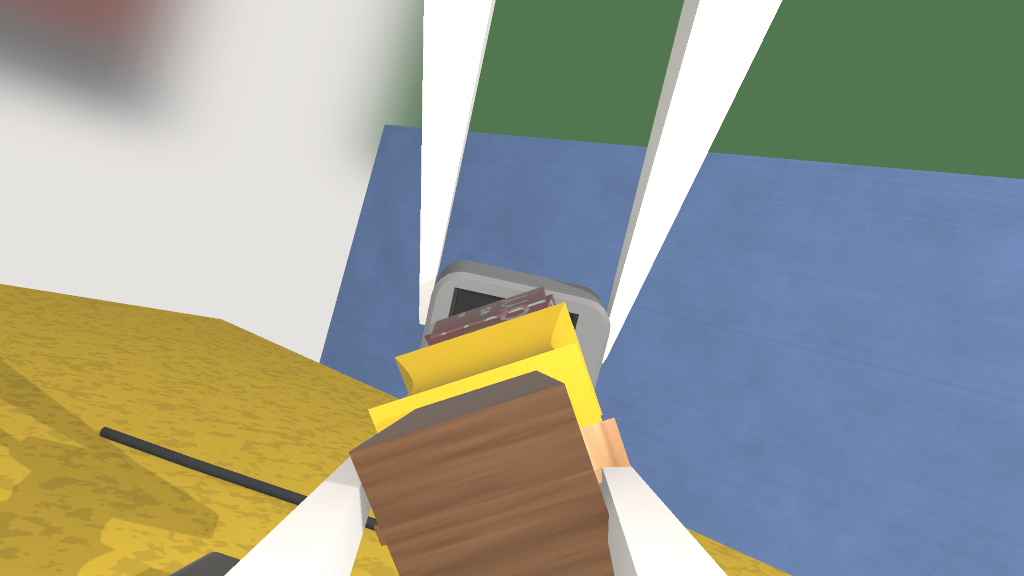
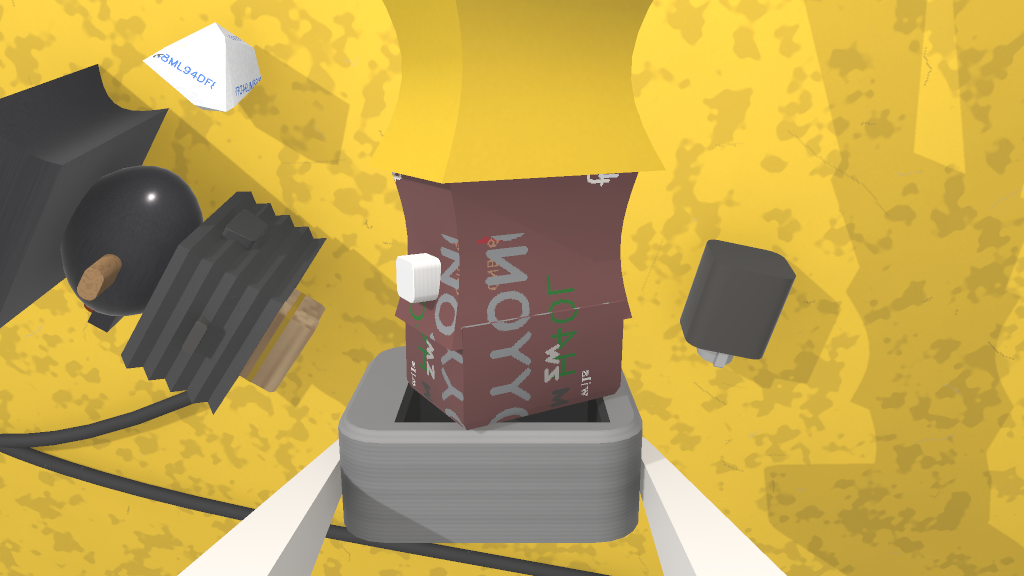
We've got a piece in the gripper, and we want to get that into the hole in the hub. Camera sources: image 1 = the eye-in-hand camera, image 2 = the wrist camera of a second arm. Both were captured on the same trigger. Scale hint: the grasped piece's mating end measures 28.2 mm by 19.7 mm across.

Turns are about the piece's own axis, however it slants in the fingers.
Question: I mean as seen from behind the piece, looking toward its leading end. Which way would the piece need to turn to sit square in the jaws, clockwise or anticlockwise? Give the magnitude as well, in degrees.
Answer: 19° clockwise

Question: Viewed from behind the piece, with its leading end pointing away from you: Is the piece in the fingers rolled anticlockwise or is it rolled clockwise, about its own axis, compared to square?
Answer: anticlockwise

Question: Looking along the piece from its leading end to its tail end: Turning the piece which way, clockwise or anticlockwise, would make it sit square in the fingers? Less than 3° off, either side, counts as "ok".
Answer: anticlockwise

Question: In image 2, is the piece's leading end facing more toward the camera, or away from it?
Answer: away
